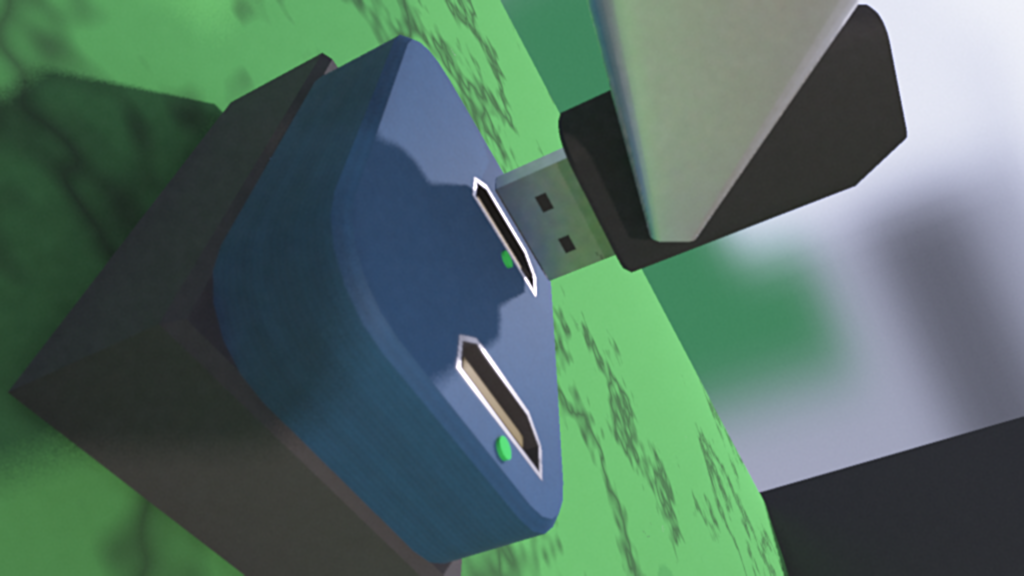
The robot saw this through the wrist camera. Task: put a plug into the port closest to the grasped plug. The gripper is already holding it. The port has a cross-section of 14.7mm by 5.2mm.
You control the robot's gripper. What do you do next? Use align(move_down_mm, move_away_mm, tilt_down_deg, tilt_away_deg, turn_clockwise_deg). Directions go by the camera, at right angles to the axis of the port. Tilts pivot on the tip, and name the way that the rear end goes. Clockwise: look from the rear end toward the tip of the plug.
align(0.0, 0.0, 0, 0, 0)

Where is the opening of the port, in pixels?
(506, 233)

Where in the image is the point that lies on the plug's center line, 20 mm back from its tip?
(685, 158)

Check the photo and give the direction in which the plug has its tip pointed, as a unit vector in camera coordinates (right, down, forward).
[-0.89, 0.36, 0.27]

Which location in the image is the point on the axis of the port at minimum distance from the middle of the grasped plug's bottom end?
(521, 227)

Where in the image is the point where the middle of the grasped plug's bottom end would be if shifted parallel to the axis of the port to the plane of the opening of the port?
(506, 234)

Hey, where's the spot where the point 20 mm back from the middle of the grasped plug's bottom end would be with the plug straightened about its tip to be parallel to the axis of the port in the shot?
(685, 158)
